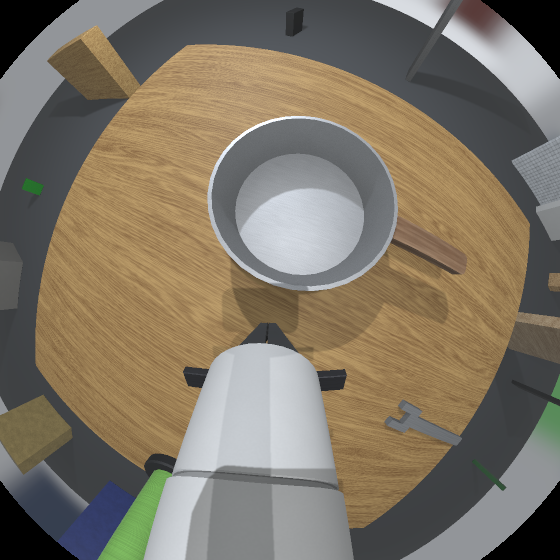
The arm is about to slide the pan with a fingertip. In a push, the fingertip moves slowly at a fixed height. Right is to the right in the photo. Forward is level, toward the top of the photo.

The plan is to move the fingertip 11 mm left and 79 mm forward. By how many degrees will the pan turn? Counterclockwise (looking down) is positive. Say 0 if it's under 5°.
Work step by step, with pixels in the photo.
The push goes from (268, 325) to (255, 229).
In the photo, it goes mostly up.
The center of mass is at (308, 205). Projected to the push's height, it's at (311, 198).
The push's line passes left of the center of mass.
Pushing up, left of the center of mass, turns it clockwise.
Answer: -16

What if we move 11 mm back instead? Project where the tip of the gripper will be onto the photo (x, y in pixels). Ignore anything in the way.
(268, 337)

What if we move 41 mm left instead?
(219, 324)

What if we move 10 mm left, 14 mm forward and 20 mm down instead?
(258, 305)

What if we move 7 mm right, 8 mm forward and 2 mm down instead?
(276, 315)
